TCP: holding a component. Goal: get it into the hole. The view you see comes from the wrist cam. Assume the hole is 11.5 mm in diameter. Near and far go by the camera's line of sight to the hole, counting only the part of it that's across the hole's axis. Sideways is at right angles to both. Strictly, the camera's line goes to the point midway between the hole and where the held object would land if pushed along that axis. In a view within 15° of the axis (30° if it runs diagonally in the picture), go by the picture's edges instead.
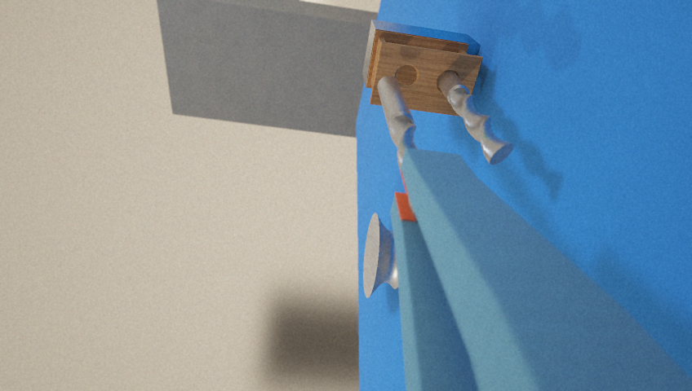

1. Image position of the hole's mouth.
(406, 76)
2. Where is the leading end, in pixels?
(387, 85)
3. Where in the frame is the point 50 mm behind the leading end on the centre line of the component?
(400, 121)
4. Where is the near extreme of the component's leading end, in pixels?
(384, 78)
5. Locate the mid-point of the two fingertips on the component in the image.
(423, 184)
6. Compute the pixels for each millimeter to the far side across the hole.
1.8
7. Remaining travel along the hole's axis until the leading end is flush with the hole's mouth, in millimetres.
11 mm
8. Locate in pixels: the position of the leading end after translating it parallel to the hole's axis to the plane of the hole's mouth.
(385, 79)
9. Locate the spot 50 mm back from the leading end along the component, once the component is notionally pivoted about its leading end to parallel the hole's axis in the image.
(400, 121)
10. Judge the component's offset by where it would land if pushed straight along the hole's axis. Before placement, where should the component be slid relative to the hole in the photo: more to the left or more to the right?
It should be slid more to the right.
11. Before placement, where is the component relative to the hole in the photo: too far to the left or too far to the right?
It's too far to the left.
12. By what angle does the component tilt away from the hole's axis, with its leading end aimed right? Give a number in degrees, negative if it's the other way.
0
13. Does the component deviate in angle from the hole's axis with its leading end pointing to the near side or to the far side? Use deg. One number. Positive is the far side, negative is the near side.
0
